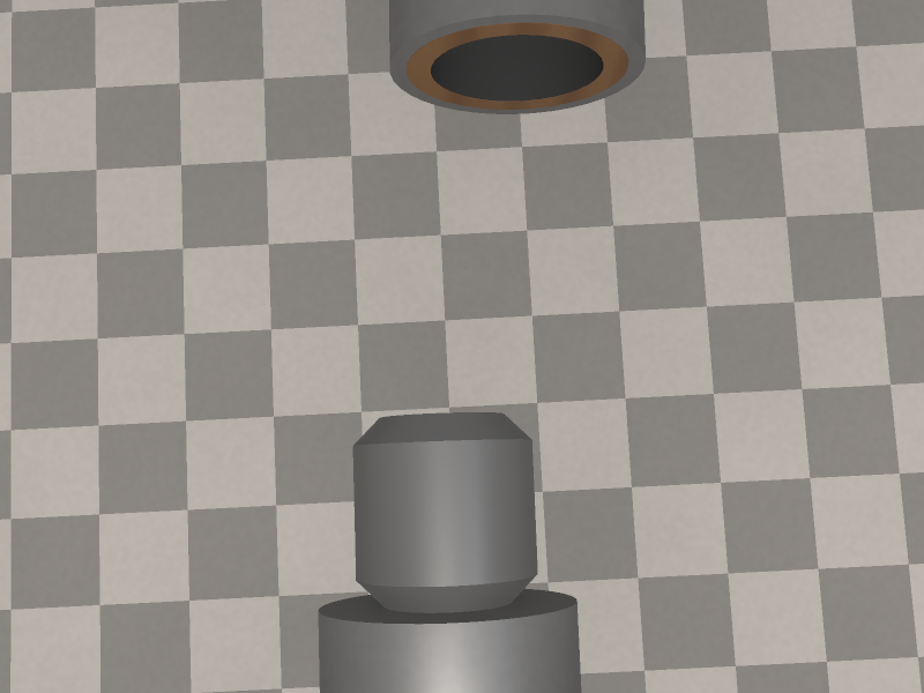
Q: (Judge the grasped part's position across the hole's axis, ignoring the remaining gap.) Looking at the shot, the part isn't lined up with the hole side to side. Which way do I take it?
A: Right
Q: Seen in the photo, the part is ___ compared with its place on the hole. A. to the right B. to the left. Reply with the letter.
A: B
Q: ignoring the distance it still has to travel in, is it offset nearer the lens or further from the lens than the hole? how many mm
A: nearer the lens, 3 mm
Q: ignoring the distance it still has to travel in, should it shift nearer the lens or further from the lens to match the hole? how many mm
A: further from the lens, 3 mm
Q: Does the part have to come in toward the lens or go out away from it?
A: out
